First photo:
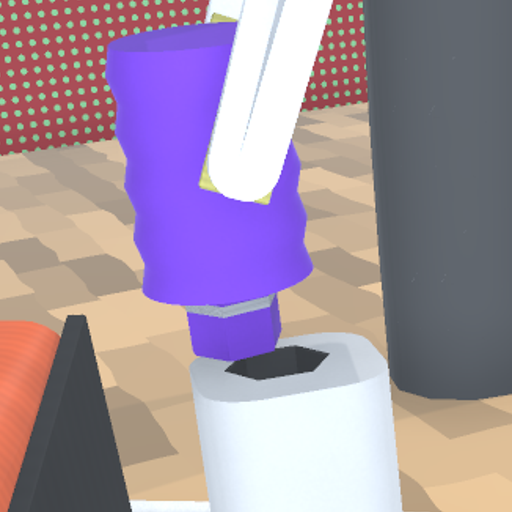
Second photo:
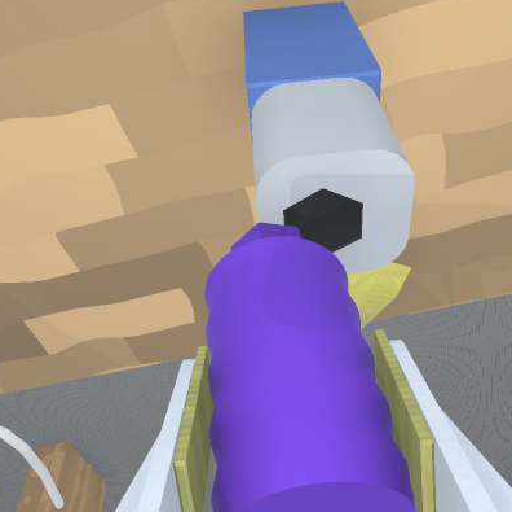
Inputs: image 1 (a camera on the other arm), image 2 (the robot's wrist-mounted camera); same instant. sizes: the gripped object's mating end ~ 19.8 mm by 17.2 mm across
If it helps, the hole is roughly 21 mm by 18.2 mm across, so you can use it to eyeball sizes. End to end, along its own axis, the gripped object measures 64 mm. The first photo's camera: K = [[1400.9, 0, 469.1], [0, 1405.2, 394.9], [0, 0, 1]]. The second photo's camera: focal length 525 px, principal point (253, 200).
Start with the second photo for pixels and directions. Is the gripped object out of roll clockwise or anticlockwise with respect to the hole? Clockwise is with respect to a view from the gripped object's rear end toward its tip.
anticlockwise
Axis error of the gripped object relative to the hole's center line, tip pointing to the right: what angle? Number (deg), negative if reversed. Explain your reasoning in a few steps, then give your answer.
Tip at (269, 249)
50 mm back along its center line: (303, 444)
If it were straight, that would be at (284, 444)
The difference has a component of 19.2 px to the right
At about 5.73 px/mm, that's 19.2 / 5.73 = 3.4 mm
Its rear end leans asin(3.4 / 50) = 4° that way, so its tip points to the left
=> -4
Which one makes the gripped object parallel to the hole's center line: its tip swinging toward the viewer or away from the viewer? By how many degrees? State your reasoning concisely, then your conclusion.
If it were straight, the gripped object would be seen about 42° from end-on
It's seen about 43° from end-on
Its rear end leans 43 - 42 = 1° away from the viewer, so its tip points toward the viewer
=> away, 1°
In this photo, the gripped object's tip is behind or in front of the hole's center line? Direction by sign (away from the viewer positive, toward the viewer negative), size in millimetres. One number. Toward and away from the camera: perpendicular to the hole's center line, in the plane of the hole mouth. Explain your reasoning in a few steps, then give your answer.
The second photo: tip at (269, 249), hole at (323, 224)
The first photo: tip at (238, 344), hole at (277, 362)
Let g be the gap along the axis, d the offset away from the second photo's camera, and s the offset to the right in the second photo
s ≈ -14.0 mm
In the second photo it looks 3.4 mm out along the axis: 0.65 g + 0.76 d + 0.06 s = 3.4
In the first photo it looks 4.6 mm out along the axis: 0.95 g - 0.06 d - 0.3 s = 4.6
Solving: g = 0.7 mm, d = 5.0 mm
=> 5.0
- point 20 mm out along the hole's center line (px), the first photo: (265, 266)
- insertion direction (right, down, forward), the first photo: [0.07, 0.94, 0.34]
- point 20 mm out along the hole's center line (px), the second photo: (335, 284)
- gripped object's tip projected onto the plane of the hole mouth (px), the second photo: (269, 247)
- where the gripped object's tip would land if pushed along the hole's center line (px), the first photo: (239, 348)
